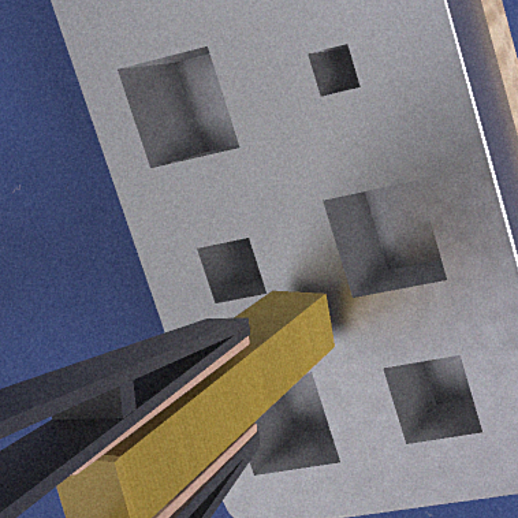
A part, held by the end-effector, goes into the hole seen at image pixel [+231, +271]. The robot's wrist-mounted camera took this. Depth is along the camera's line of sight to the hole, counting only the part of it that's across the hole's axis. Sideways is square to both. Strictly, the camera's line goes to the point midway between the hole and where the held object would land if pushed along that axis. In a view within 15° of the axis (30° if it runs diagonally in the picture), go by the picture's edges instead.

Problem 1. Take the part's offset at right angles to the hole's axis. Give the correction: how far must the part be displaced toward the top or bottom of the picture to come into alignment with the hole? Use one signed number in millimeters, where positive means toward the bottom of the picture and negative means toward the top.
-19 mm
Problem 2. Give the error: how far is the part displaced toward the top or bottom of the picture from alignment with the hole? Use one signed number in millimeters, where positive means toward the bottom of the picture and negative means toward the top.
+19 mm
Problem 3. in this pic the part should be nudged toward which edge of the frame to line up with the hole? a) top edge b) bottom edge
a
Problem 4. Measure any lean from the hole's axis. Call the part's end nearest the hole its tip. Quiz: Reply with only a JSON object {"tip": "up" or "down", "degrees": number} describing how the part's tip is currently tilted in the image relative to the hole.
{"tip": "up", "degrees": 3}
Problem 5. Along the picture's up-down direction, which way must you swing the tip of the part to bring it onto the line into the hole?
Downward
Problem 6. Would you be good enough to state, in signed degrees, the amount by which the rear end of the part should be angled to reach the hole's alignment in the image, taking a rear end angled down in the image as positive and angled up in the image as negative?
-3°
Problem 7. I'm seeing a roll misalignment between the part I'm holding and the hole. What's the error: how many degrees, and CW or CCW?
12° CW
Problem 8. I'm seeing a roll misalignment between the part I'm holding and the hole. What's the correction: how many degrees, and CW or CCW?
12° CCW
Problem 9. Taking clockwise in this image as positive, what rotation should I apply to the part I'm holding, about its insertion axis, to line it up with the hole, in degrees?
-12°
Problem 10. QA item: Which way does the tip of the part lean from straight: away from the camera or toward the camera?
The tip leans 5° toward the camera.
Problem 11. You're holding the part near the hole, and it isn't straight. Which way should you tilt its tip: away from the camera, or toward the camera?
away
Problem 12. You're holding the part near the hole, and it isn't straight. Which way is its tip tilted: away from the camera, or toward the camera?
toward
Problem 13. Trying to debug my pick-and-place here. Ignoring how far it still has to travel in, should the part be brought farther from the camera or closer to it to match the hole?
Farther
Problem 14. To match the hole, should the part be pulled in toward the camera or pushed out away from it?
Pushed out
